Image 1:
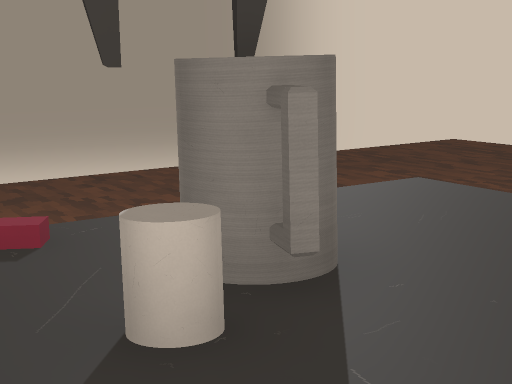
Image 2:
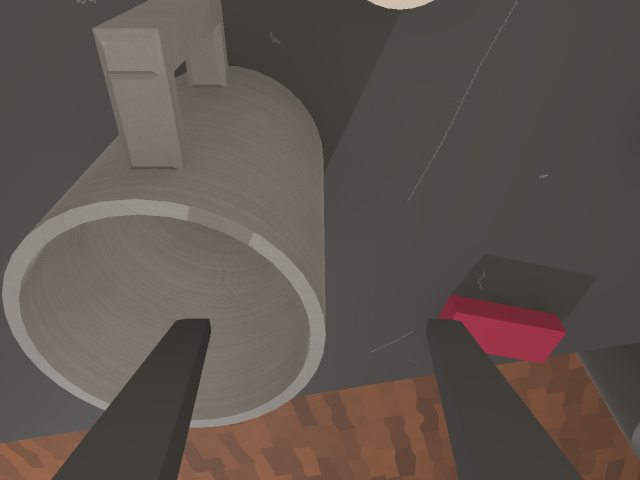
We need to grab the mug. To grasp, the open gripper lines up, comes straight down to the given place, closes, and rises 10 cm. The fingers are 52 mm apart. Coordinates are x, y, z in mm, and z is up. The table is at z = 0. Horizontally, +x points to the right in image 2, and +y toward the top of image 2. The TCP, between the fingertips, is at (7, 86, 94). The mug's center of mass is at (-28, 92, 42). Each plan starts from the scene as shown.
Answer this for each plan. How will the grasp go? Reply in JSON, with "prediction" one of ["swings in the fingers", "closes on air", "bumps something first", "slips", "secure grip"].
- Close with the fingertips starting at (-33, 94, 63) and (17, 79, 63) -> {"prediction": "secure grip"}
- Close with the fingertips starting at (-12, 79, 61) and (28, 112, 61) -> {"prediction": "secure grip"}
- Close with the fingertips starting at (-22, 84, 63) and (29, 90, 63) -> {"prediction": "secure grip"}
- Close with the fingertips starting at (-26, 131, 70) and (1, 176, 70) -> {"prediction": "bumps something first"}
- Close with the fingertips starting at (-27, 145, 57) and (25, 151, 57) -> {"prediction": "bumps something first"}
